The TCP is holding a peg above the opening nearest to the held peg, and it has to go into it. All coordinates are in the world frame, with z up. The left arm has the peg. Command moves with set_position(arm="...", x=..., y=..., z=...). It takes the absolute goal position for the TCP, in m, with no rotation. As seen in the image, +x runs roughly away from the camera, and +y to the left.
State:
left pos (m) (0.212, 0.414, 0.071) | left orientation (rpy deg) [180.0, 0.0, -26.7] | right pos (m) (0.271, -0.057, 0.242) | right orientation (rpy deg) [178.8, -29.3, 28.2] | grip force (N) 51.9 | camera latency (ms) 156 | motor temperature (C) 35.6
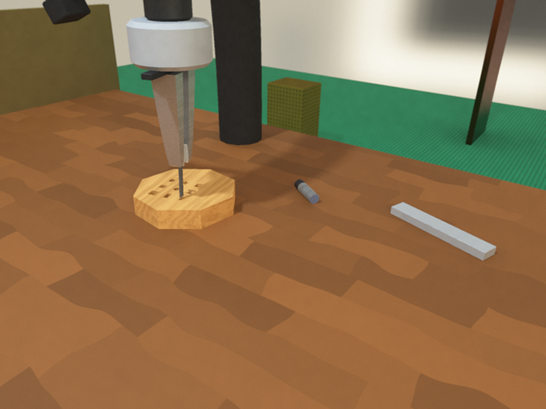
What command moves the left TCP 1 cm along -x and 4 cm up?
set_position(arm="left", x=0.202, y=0.414, z=0.111)
